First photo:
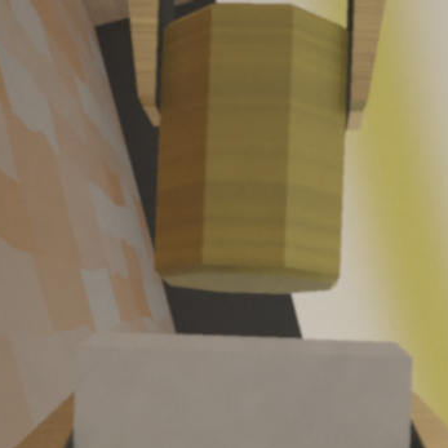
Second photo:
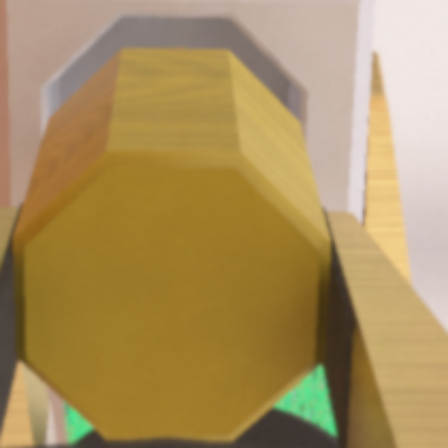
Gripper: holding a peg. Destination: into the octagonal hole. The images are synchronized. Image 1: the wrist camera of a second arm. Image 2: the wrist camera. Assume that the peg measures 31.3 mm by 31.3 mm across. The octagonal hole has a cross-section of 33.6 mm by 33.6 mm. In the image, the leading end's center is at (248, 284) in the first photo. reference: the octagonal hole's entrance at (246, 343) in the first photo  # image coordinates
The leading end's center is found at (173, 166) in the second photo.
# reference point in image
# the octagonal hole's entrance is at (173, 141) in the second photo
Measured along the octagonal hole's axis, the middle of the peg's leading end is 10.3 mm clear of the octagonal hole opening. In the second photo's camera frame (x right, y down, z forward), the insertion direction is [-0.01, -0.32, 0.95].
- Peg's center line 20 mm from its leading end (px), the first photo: (252, 170)
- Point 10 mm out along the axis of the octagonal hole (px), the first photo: (248, 286)
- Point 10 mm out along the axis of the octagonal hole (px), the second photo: (173, 165)
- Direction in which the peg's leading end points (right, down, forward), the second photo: [-0.01, -0.32, 0.95]
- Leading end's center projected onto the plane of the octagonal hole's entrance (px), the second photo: (173, 141)
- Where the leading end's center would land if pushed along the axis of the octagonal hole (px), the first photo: (246, 343)
